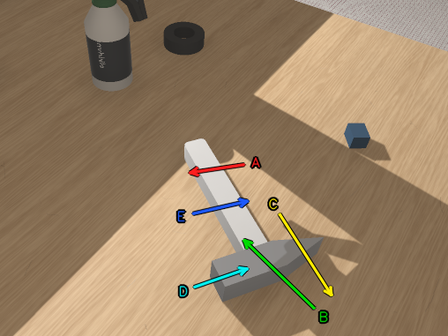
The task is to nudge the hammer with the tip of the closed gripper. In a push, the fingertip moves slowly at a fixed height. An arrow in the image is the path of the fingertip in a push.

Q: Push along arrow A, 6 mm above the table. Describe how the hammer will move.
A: It slides, and turns counterclockwise by about 15° (seen from above).
